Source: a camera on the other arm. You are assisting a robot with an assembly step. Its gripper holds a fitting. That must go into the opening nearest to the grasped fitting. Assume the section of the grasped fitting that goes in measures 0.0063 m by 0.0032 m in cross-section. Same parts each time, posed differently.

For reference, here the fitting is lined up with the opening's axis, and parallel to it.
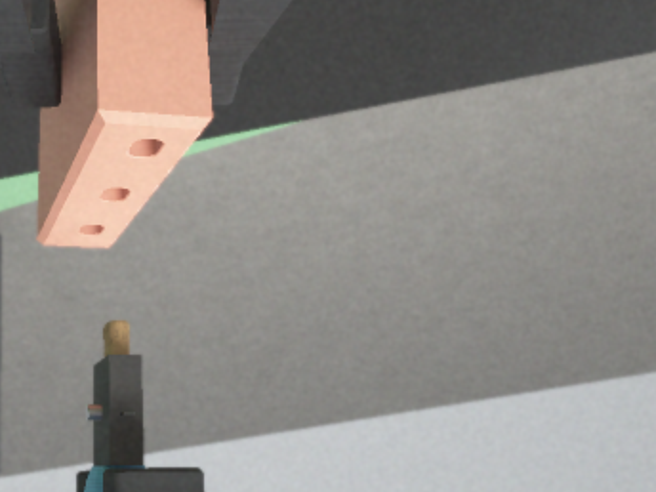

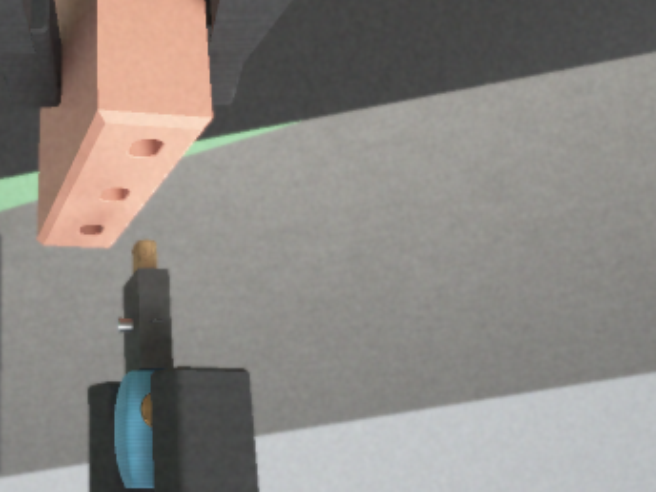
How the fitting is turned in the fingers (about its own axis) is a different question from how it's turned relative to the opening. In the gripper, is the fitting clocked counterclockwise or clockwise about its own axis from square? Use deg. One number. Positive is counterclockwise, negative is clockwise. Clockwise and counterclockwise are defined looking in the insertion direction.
15
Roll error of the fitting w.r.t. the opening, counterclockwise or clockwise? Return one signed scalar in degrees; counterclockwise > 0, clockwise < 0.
2
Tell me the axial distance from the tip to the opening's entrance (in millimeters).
8
